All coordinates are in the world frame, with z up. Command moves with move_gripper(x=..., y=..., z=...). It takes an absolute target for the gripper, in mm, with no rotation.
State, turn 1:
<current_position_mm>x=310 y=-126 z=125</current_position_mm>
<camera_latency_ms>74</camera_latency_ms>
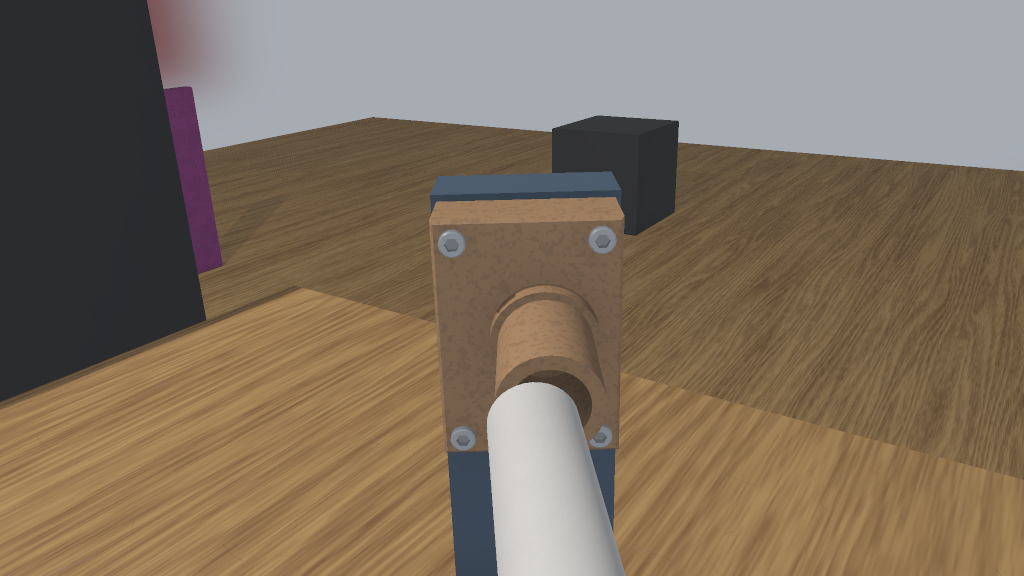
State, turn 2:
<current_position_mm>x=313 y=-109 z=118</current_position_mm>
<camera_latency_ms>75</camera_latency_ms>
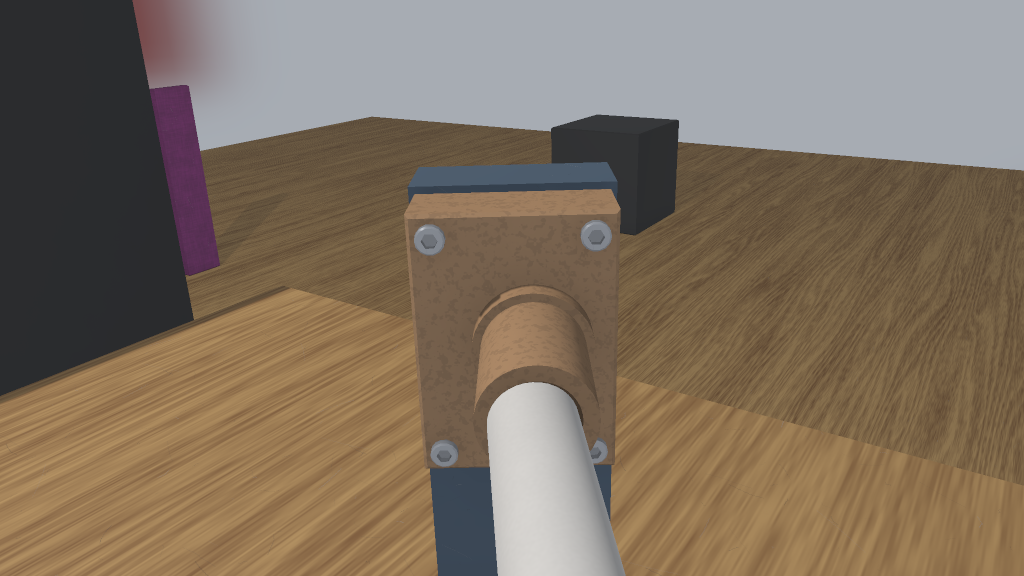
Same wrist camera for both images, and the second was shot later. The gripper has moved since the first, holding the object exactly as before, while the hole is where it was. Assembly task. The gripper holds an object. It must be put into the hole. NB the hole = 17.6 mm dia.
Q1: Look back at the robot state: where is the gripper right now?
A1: x=313 y=-109 z=118
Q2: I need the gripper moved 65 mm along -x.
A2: move_gripper(x=248, y=-109, z=118)
